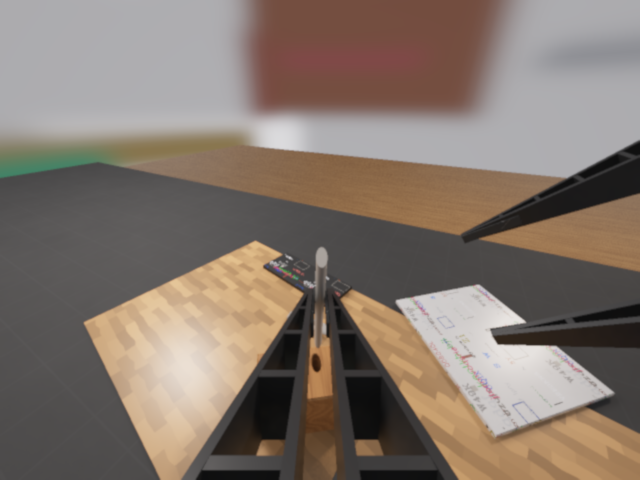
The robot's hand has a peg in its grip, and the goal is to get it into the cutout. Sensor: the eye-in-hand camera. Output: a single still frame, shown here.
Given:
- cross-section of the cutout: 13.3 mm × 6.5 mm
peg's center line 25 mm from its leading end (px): (318, 320)
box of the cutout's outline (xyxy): [311, 353, 321, 371]
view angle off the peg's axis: 24°

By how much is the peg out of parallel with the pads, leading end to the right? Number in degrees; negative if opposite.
-1
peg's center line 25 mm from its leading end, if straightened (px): (318, 311)

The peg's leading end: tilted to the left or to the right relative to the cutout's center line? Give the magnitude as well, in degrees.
1° left
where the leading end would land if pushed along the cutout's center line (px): (318, 355)

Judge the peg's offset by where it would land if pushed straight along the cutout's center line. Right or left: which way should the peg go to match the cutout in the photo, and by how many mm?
Left, 1.2 mm
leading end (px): (318, 339)

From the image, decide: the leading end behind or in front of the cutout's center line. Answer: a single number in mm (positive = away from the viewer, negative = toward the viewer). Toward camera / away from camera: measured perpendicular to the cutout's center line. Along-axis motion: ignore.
5.3

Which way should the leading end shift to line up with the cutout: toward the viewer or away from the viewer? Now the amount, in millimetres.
5.3 mm toward
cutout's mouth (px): (316, 362)
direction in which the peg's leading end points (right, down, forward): [-0.02, 0.72, 0.69]

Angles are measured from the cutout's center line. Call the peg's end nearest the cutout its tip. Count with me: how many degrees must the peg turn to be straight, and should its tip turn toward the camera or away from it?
14 degrees, toward the camera.

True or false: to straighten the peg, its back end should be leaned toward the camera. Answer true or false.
false
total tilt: 14°
